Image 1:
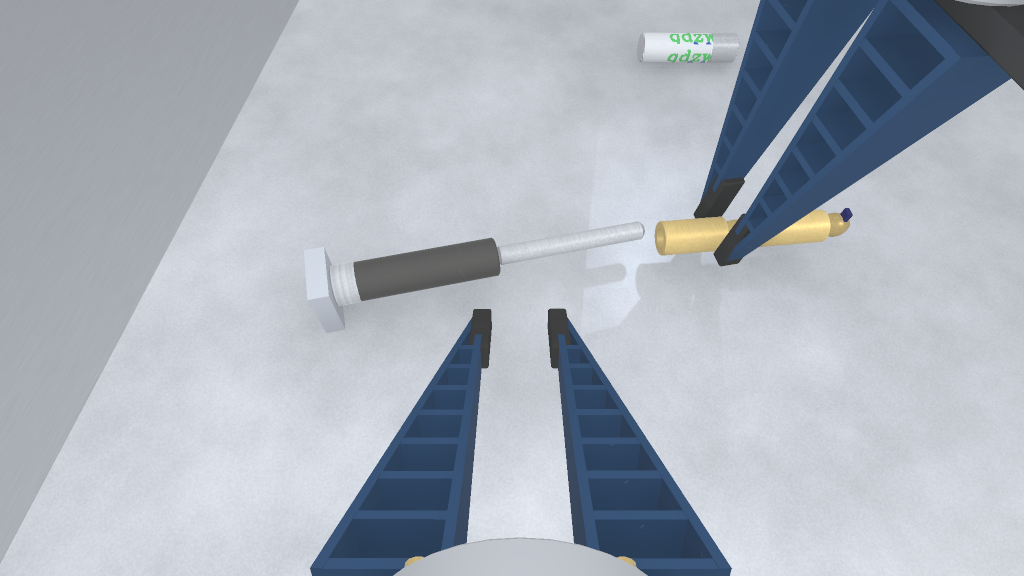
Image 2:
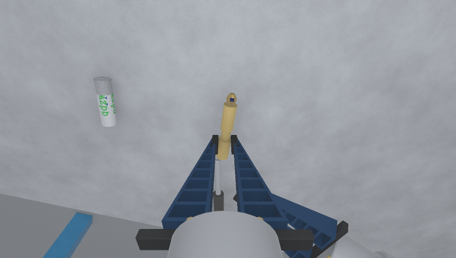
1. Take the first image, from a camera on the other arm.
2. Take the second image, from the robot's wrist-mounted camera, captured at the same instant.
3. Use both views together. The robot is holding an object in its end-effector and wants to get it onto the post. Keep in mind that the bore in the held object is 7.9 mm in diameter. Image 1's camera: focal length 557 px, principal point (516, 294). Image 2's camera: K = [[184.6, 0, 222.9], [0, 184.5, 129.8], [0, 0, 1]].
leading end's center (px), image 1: (660, 238)
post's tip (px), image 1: (642, 229)
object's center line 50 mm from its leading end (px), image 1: (781, 228)
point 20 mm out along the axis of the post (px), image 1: (688, 221)
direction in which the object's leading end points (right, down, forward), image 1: [-0.99, 0.09, -0.08]
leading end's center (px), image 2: (222, 156)
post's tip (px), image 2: (217, 159)
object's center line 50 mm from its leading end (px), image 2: (228, 119)
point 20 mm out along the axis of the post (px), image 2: (216, 146)
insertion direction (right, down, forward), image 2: [0.01, 0.85, 0.53]
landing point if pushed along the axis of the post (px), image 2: (222, 159)
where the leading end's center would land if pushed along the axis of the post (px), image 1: (647, 240)
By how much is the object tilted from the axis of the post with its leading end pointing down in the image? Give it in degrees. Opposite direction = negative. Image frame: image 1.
-6
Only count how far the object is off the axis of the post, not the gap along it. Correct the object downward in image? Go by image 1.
No
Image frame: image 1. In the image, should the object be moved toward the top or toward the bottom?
Top
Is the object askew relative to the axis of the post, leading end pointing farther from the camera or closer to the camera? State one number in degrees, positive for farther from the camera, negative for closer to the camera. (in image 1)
5
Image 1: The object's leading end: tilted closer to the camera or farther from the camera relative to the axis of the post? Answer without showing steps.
farther
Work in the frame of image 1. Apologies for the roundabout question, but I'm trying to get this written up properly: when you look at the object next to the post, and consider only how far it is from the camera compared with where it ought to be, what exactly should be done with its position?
Move it farther from the camera
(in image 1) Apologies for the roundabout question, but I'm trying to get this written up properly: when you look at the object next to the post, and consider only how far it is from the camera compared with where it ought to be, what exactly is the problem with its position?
It's too close to the camera
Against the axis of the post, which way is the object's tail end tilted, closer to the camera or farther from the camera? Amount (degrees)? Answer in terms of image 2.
closer, 1°
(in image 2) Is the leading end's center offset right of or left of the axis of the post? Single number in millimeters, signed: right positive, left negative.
6
